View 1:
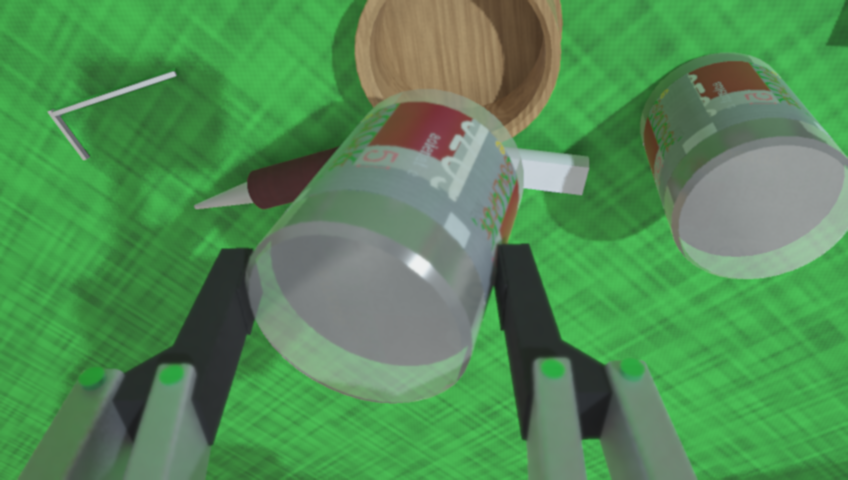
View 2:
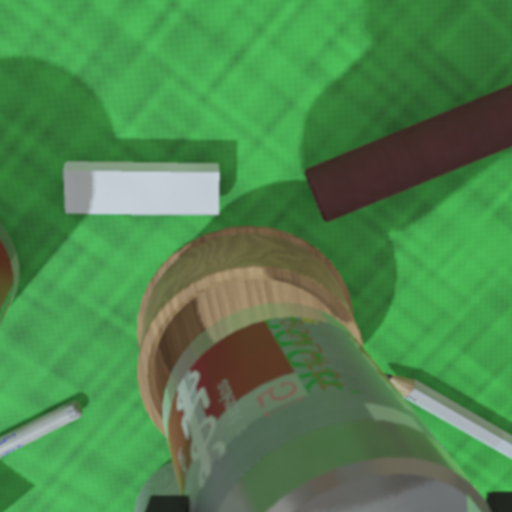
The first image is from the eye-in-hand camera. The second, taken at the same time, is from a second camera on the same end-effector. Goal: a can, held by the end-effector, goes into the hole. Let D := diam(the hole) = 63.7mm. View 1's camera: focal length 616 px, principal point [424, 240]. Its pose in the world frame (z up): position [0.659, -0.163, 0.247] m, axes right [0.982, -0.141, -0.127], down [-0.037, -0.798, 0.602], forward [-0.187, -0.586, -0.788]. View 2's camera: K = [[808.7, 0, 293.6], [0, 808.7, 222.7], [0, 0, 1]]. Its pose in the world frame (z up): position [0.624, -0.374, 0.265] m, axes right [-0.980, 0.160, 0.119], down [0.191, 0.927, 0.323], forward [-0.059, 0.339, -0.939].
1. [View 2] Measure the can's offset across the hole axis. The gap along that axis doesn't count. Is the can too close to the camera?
Yes.
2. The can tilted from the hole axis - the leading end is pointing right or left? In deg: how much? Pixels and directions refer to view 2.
Left, 9.4°
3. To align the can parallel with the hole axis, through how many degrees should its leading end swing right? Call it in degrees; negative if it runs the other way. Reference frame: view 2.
+9.4
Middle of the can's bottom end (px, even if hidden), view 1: [437, 169]
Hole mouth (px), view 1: [455, 61]
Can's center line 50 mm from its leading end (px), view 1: [384, 266]
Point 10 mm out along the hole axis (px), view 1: [453, 72]
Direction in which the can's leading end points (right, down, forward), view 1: [0.29, -0.58, 0.76]
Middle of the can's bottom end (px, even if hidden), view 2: [267, 396]
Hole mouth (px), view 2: [253, 372]
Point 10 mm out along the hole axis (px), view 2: [255, 387]
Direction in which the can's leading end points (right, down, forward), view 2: [-0.28, -0.31, 0.91]
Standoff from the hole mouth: 45.5 mm
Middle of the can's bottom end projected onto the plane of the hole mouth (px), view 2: [254, 321]
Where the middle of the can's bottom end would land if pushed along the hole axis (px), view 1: [451, 107]
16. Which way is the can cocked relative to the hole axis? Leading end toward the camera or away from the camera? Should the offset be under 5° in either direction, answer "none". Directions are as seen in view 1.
none
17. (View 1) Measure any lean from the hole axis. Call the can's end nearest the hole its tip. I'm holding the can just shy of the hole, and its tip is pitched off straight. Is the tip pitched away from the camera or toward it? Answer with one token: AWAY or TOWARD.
TOWARD
